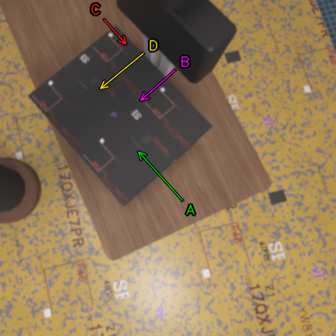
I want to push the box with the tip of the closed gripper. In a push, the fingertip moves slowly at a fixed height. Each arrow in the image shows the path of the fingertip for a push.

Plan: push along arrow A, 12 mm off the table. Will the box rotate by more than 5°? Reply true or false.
false
